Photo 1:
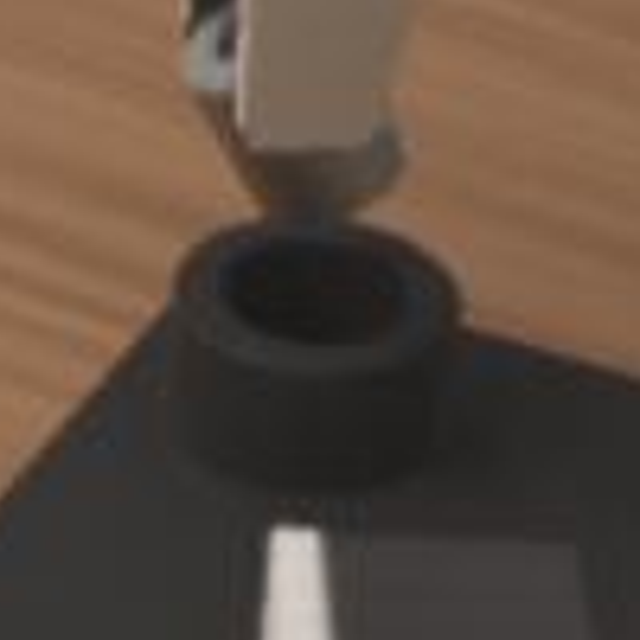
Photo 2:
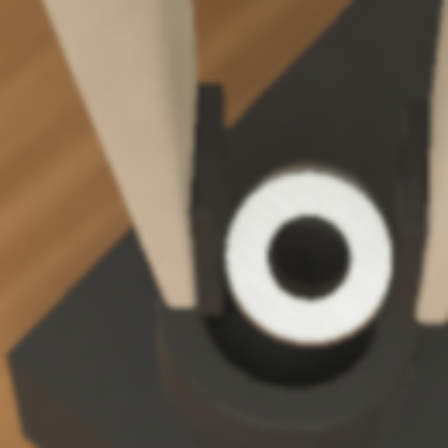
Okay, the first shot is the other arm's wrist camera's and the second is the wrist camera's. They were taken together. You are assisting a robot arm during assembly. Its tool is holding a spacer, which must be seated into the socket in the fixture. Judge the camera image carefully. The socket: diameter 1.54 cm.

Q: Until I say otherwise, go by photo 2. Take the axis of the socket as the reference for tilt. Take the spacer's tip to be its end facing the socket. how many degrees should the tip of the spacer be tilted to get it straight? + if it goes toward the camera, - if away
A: +30°
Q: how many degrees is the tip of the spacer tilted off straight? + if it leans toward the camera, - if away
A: -30°
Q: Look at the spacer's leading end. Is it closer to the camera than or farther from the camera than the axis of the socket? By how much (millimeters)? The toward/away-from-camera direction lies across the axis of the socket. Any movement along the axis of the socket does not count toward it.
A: farther, 0.2 mm
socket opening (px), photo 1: (317, 289)
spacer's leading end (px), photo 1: (334, 177)
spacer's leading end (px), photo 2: (311, 244)
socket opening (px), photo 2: (292, 302)
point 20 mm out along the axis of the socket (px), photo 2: (307, 193)
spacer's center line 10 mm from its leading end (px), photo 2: (310, 253)
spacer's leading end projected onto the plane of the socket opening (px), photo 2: (303, 302)
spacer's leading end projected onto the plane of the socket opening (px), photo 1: (322, 295)
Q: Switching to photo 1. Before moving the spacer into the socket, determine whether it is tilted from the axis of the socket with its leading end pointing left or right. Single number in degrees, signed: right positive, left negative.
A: 29
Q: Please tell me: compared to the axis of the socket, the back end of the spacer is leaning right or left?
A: left
